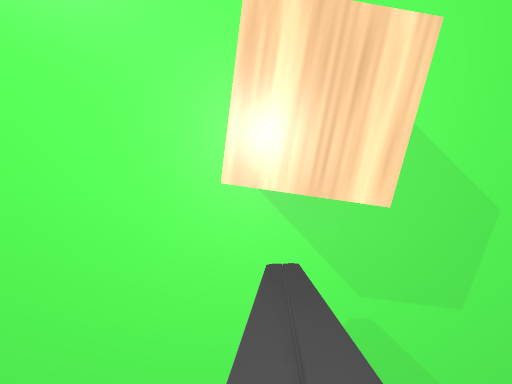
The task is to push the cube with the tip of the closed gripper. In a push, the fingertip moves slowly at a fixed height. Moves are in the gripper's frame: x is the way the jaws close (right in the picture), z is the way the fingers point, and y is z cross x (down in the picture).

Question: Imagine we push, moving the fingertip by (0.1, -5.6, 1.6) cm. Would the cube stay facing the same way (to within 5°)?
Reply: No
